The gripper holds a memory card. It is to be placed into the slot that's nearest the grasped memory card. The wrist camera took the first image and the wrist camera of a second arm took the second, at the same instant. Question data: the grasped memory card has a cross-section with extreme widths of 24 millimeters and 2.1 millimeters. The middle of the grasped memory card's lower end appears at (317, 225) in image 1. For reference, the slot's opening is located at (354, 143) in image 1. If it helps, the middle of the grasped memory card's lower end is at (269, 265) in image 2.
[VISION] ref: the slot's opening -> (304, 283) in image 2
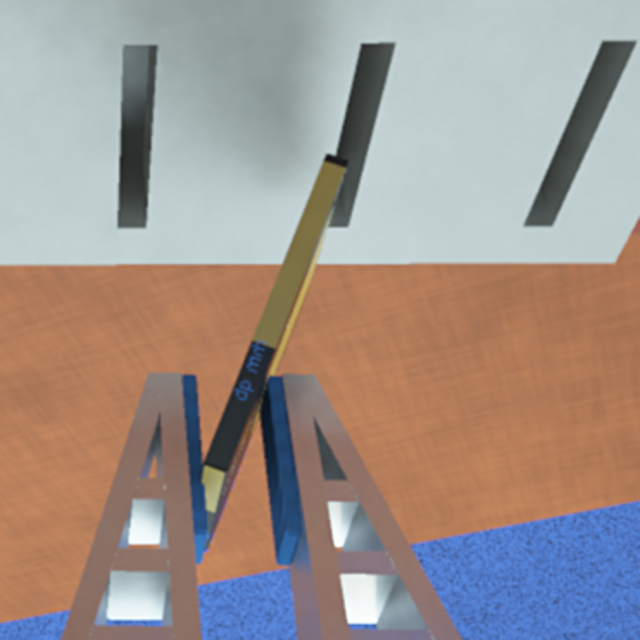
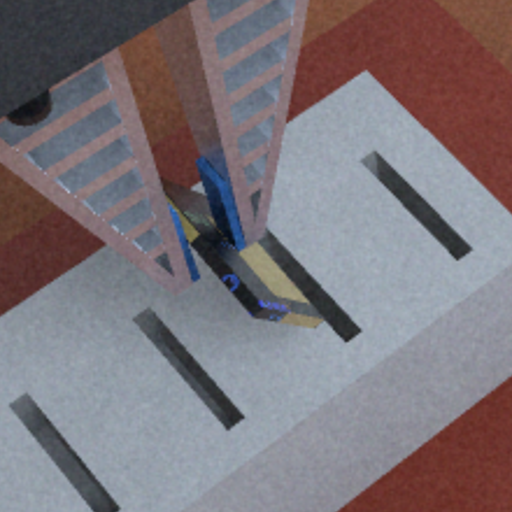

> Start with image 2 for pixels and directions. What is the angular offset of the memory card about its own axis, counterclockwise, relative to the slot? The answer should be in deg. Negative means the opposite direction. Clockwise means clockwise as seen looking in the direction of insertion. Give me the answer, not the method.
-1

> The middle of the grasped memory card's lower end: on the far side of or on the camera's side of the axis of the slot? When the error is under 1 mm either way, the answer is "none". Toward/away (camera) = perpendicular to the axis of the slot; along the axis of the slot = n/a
Camera's side

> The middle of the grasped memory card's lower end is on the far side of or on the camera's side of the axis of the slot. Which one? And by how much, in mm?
2.3 mm to the camera's side

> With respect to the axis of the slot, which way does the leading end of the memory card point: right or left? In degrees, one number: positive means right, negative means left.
14

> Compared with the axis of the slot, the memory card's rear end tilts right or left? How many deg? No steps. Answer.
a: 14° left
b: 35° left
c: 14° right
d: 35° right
a

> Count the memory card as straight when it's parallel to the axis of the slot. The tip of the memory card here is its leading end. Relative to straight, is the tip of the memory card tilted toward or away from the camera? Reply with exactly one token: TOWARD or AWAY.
AWAY

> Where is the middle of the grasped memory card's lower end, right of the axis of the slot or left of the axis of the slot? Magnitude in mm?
4.6 mm left

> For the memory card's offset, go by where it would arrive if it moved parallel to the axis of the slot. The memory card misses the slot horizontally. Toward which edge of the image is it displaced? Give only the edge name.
left
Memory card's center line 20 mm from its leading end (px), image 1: (249, 398)
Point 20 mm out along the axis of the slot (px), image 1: (382, 287)
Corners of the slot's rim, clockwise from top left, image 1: (361, 42), (396, 42), (348, 227), (318, 228)
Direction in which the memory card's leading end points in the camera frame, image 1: [0.39, -0.85, 0.34]
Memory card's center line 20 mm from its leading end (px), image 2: (228, 253)
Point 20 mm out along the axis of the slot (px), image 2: (290, 218)
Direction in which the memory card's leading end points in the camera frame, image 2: [0.13, 0.03, 0.99]
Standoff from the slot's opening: 11.8 mm
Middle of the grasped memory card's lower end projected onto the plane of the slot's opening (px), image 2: (278, 302)
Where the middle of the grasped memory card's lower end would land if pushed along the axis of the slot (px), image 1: (304, 143)

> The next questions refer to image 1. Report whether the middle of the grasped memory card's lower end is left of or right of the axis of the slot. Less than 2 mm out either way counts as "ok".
Left

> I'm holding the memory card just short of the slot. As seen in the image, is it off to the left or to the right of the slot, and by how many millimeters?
To the left, 5.0 mm

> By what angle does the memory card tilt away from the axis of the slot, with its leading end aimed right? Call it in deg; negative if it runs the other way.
25

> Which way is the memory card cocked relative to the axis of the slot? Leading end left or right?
Right
